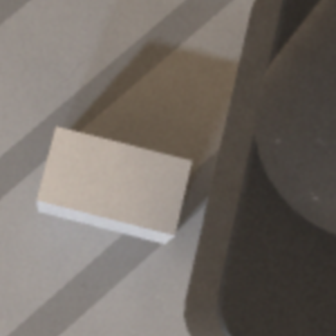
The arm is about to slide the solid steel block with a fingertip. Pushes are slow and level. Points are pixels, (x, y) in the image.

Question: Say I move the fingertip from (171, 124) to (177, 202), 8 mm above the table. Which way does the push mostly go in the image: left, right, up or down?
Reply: down

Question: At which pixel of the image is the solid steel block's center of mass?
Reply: (112, 187)

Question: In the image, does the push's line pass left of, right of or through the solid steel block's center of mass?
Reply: Right of it

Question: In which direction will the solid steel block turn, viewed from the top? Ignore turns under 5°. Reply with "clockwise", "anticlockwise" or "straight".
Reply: clockwise
